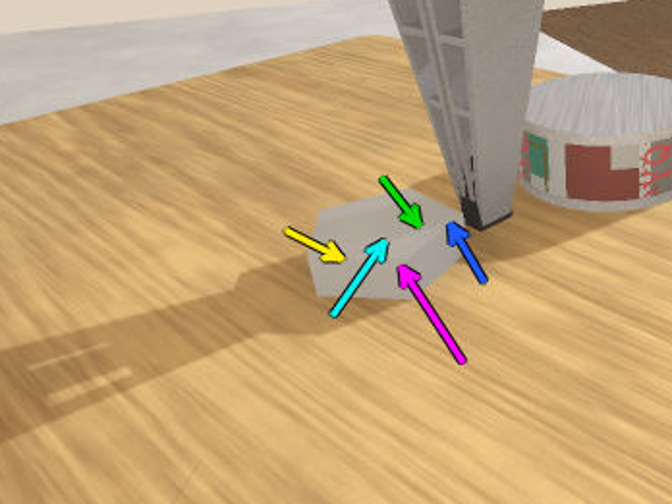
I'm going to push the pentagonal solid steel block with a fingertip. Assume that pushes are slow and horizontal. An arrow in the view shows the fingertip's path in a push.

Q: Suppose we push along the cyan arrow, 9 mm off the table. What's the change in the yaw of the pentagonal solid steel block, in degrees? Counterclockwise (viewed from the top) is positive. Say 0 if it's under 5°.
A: 0
